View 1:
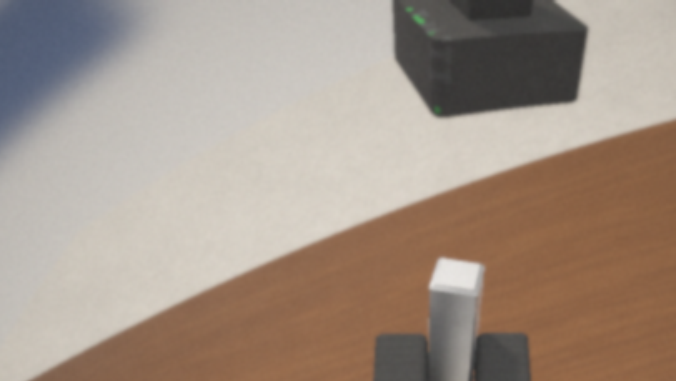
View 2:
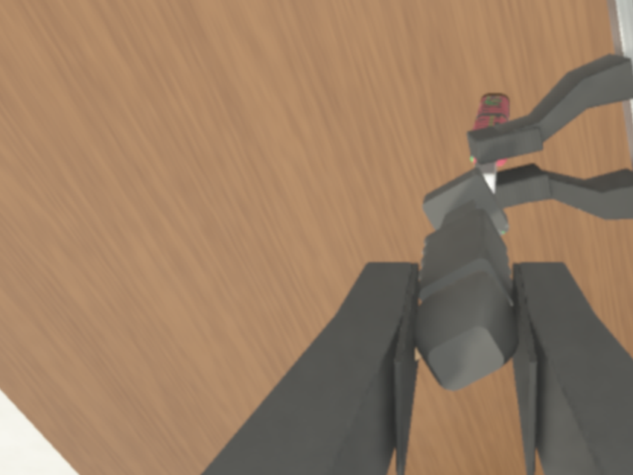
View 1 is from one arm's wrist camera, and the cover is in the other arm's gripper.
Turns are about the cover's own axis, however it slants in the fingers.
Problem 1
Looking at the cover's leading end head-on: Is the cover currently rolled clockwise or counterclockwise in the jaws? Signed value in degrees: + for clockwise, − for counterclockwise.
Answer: 29

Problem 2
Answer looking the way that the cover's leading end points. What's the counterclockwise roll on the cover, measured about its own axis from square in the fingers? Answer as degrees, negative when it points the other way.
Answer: 29

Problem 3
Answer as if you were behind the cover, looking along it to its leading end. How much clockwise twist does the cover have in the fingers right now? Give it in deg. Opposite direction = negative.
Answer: -29
